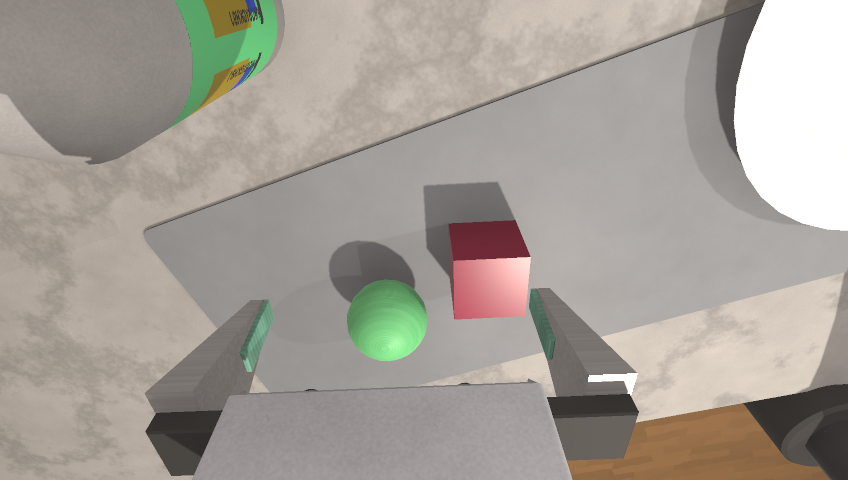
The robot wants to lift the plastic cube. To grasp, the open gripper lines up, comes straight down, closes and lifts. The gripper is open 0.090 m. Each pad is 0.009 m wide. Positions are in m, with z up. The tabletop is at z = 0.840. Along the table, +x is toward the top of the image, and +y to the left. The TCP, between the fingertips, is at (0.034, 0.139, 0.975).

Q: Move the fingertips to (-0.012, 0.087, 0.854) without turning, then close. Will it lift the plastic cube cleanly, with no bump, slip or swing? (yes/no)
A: yes

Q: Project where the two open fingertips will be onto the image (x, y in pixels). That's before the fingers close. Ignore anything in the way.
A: (420, 240) and (559, 235)

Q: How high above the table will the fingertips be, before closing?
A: 0.014 m

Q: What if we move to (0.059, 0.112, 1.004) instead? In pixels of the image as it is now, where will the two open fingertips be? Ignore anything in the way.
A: (328, 307) and (672, 293)
